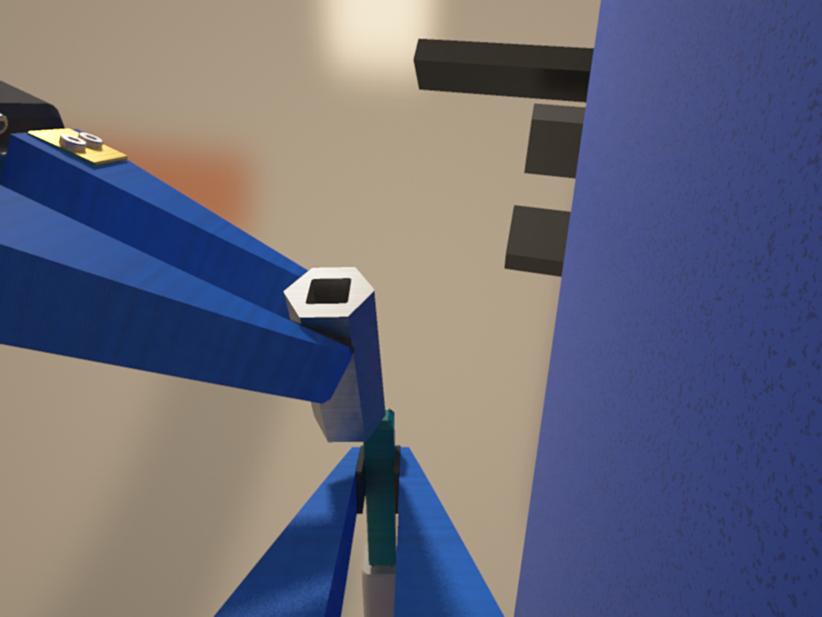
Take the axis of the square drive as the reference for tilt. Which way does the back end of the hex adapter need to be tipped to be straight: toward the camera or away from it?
The back end needs to be tipped away from the camera.

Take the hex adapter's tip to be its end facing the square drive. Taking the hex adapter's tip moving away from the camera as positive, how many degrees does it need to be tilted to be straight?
-18°

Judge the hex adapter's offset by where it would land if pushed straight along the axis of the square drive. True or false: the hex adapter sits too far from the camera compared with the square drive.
False

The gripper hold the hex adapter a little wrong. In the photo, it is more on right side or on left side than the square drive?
Left side

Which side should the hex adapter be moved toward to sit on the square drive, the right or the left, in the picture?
right

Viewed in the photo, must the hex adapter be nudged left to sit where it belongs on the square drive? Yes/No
No

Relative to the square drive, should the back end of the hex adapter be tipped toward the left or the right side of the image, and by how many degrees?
Toward the right side, 3 degrees

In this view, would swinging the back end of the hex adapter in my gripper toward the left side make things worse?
Yes
